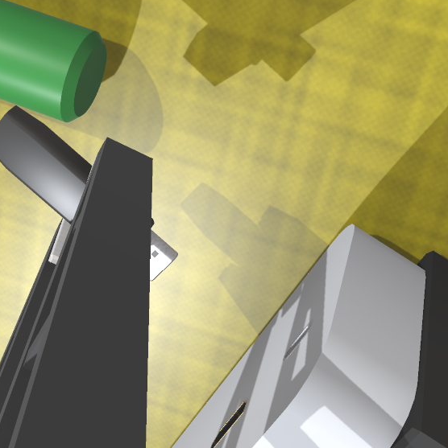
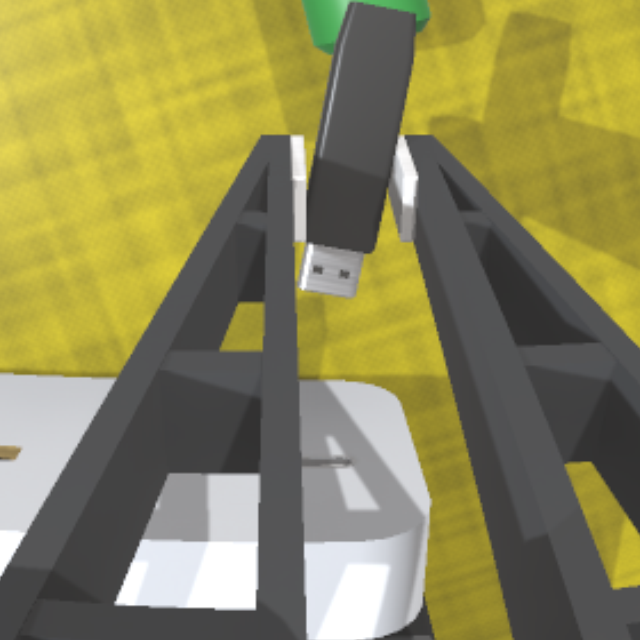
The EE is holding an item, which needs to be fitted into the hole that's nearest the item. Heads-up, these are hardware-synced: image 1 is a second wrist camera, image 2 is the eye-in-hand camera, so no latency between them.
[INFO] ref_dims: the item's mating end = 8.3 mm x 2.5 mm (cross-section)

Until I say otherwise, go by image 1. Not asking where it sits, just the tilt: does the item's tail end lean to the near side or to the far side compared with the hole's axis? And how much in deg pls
Near side, 7°

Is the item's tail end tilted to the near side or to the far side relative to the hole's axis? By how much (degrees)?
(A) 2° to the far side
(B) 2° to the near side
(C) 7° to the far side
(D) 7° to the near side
D

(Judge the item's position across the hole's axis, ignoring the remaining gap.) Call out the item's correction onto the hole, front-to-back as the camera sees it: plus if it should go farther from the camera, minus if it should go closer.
+2.2 mm

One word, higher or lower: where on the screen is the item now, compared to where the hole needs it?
lower

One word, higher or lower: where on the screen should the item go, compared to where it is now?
higher

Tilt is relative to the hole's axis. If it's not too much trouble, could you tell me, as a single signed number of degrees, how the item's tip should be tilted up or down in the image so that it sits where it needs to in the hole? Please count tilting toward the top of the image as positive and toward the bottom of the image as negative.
+8°

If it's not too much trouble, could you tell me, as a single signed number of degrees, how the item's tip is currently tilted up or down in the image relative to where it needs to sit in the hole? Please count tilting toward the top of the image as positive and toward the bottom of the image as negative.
-8°

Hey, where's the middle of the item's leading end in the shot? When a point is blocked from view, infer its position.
[164, 268]

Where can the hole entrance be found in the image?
[297, 341]

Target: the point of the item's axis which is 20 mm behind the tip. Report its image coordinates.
[82, 196]

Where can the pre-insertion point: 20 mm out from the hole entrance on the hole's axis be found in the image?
[206, 283]

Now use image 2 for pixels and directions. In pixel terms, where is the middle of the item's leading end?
[325, 292]

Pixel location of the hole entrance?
[322, 462]

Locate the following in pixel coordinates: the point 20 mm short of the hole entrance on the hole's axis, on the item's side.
[325, 339]

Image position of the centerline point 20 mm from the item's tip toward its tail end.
[354, 151]

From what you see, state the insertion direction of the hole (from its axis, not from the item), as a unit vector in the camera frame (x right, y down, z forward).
[0.00, 0.99, 0.14]

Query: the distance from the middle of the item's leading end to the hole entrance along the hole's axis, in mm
28.1 mm

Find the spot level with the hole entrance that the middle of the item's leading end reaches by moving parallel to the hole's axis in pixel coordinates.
[322, 471]

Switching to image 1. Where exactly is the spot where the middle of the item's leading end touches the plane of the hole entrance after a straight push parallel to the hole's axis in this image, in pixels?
[294, 351]

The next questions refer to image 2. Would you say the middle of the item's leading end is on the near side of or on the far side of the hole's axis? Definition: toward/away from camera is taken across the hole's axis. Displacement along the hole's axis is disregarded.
Near side

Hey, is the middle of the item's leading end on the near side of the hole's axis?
Yes
